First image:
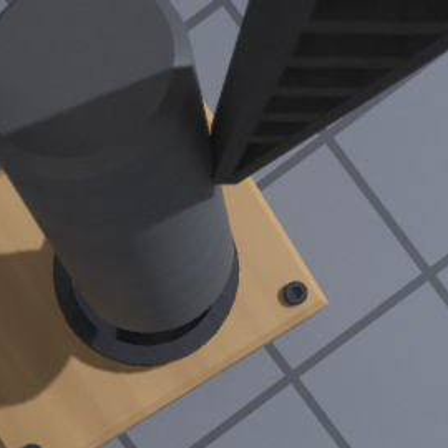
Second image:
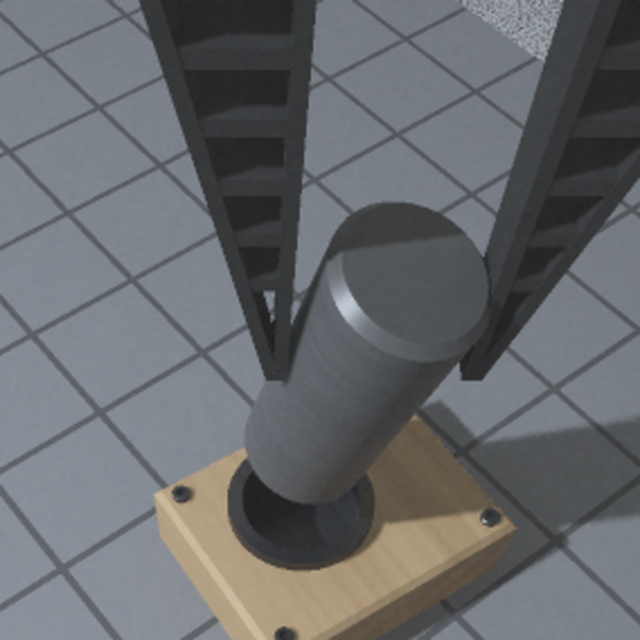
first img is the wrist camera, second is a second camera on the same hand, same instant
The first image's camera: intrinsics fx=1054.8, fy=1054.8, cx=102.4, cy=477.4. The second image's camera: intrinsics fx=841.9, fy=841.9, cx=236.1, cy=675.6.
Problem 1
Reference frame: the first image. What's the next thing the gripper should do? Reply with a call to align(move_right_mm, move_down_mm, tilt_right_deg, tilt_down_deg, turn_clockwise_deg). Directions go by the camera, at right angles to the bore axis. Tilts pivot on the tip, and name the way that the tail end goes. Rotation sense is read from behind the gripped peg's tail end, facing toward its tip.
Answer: align(-0.7, -1.6, 12, 11, 0)
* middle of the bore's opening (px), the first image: [146, 270]
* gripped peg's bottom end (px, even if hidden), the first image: [154, 259]
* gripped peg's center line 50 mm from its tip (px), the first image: [98, 123]
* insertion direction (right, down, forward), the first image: [-0.01, 0.00, 1.00]
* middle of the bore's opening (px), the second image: [301, 498]
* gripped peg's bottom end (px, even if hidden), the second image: [303, 448]
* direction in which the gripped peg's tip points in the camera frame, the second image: [-0.21, 0.19, 0.96]
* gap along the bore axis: 18.8 mm
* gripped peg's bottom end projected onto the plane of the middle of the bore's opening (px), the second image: [298, 493]
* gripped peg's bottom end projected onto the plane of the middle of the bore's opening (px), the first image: [149, 278]

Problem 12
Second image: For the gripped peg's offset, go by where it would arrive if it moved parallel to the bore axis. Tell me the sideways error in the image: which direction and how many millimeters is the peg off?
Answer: Left, 0.9 mm

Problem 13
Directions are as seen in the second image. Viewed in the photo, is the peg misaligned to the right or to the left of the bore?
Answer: Left
